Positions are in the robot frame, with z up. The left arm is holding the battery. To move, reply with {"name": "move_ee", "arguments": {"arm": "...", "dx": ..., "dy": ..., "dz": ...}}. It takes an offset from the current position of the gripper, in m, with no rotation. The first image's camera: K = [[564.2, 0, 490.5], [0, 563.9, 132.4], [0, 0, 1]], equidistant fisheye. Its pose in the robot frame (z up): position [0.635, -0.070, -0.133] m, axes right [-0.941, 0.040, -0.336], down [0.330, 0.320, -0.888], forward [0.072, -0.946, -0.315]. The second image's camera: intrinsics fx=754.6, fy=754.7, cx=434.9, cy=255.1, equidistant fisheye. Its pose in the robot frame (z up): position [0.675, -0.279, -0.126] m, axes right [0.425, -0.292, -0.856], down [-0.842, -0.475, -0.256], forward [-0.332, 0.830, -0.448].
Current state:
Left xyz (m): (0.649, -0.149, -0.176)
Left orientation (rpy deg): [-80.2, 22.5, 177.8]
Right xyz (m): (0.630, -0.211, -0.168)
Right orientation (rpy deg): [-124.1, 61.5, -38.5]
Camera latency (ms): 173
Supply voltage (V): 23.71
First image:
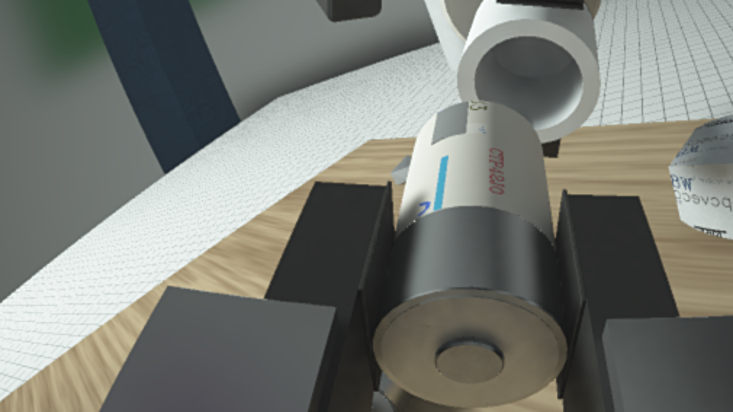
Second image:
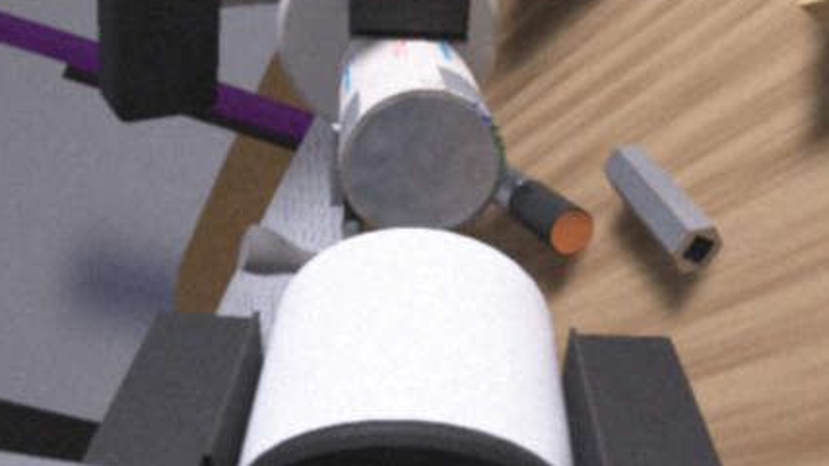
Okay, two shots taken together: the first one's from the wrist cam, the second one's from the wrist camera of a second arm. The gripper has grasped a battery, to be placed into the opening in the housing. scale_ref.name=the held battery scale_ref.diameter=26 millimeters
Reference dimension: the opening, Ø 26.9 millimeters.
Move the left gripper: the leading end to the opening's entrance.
{"name": "move_ee", "arguments": {"arm": "left", "dx": -0.015, "dy": -0.028, "dz": 0.003}}
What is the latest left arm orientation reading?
[-80.2, 22.5, 177.8]
